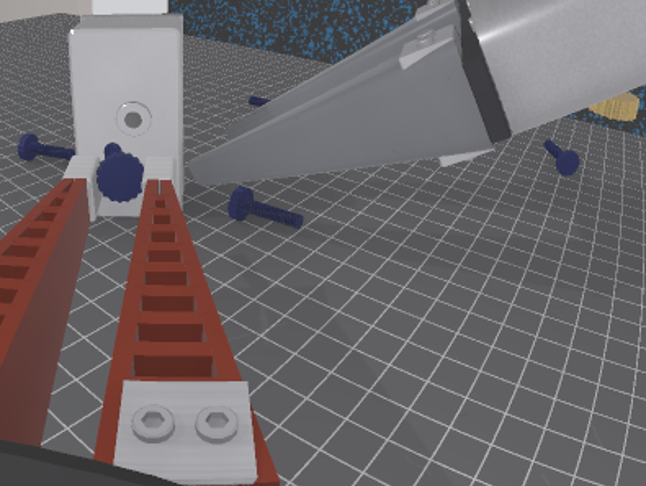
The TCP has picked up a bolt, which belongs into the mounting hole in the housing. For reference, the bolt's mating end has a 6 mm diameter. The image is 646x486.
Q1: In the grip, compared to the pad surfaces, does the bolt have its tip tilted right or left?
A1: Left
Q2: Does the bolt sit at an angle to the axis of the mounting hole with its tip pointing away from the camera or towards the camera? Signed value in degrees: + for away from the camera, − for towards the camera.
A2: 11
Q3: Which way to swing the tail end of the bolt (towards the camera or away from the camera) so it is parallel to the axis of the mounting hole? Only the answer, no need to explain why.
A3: Away
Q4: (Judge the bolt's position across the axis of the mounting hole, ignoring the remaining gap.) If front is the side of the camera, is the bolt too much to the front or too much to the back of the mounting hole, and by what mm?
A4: Too much to the back, 2 mm.
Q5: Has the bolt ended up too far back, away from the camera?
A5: Yes
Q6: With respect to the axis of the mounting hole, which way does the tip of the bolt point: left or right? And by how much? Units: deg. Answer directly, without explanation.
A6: Left, 10°
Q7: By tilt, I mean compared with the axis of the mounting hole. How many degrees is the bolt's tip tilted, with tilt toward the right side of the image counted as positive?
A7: -10°
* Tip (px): (112,150)
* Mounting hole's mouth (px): (133,120)
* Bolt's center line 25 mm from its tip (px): (120,174)
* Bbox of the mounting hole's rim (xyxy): [124, 111, 141, 128]
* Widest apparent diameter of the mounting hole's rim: 18 px
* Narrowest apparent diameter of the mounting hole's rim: 16 px
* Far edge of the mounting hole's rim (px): (130,127)
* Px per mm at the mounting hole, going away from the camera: 2.4
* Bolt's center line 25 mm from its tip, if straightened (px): (101,184)
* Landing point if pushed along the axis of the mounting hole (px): (122,121)
